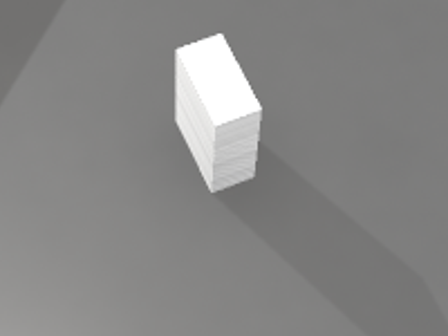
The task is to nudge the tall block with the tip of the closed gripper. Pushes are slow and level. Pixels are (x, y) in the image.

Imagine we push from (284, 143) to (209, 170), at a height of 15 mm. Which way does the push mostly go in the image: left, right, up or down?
left

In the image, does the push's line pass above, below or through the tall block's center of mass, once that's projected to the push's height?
Below it

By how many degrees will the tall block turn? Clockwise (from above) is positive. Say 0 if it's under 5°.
48
